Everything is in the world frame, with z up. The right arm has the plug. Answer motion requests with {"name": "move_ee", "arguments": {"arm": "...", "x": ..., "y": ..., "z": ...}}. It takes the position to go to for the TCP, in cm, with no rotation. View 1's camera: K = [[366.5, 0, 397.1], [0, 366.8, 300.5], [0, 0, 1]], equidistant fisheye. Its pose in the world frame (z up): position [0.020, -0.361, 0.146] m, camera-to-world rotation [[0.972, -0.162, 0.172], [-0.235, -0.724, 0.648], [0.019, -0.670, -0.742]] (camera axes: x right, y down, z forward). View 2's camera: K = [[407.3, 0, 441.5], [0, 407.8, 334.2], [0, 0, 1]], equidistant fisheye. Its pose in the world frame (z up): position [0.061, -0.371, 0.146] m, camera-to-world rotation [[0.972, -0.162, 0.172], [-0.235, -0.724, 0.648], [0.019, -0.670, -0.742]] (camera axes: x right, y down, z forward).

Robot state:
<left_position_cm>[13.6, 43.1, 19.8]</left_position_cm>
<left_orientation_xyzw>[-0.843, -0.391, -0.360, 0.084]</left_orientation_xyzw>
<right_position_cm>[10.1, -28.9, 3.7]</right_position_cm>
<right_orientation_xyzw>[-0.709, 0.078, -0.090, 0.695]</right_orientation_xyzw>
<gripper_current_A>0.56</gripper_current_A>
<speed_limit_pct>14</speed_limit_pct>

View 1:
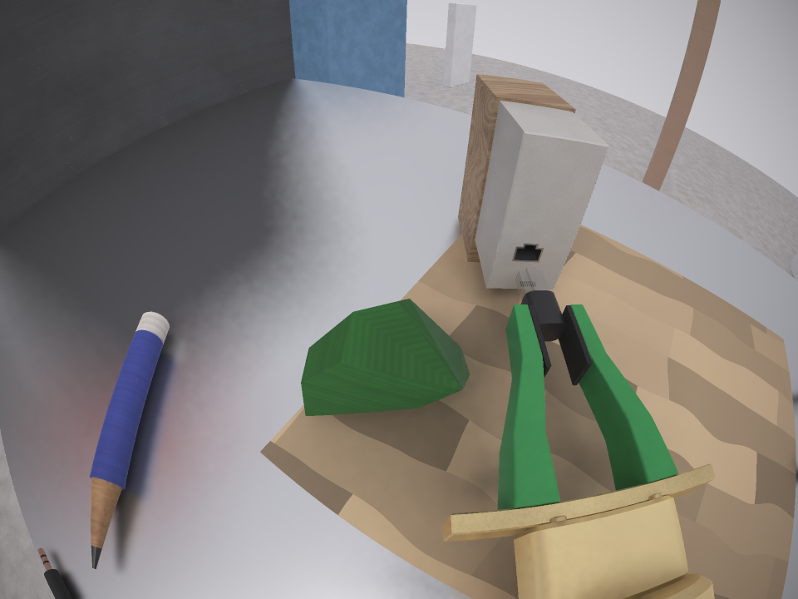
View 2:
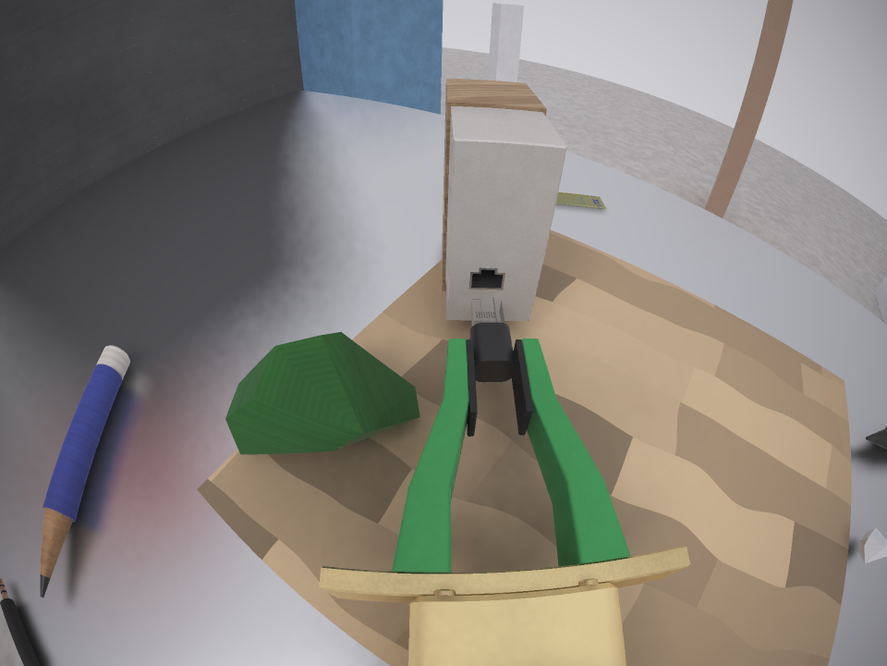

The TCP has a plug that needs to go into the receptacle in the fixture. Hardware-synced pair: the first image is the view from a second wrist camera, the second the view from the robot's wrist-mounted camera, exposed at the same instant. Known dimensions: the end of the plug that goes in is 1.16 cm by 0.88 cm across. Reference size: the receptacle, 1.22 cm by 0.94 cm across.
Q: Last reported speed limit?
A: 14%
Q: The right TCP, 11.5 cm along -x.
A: {"name": "move_ee", "arguments": {"arm": "right", "x": -1.4, "y": -28.9, "z": 3.7}}
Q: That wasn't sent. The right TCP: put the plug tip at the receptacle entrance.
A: {"name": "move_ee", "arguments": {"arm": "right", "x": 10.4, "y": -28.0, "z": 4.2}}
